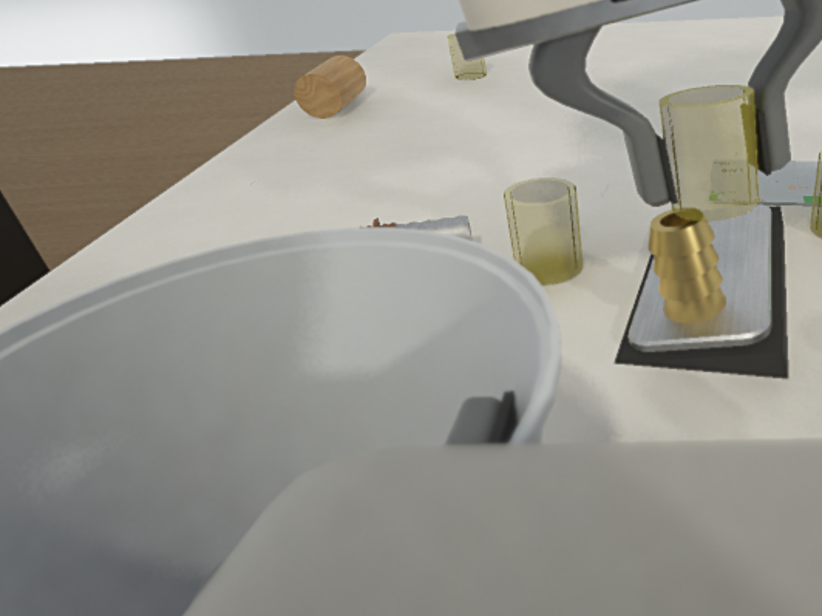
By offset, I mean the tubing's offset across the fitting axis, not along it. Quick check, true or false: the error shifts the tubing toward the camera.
False
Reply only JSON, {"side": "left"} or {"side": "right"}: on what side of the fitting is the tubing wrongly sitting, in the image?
{"side": "right"}
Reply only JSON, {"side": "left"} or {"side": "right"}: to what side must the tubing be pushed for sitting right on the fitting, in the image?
{"side": "left"}
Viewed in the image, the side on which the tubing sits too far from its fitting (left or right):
Right
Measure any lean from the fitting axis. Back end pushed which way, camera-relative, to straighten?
Toward the camera.
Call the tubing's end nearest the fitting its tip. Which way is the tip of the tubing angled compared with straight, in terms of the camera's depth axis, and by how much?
Toward the camera, 2°
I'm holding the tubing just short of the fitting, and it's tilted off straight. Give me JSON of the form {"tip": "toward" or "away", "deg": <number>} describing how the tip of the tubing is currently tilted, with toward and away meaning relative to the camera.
{"tip": "toward", "deg": 2}
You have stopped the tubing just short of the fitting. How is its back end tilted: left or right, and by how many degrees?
Right, 5°
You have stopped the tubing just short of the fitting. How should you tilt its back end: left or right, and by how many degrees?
Left, 5°
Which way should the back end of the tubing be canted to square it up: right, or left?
It should be canted left.
